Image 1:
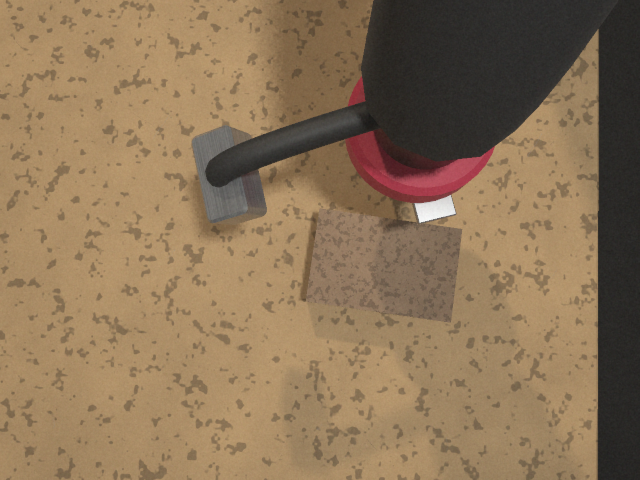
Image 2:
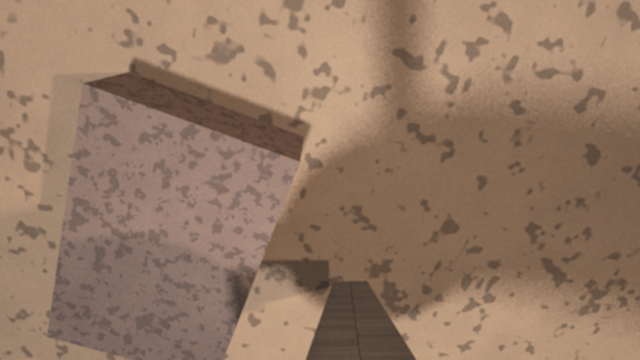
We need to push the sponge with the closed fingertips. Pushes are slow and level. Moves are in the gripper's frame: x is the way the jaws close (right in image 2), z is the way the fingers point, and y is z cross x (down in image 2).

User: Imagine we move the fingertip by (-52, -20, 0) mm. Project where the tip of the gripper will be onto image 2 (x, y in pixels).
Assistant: (212, 254)

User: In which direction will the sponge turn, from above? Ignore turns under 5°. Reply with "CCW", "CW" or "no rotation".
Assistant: no rotation
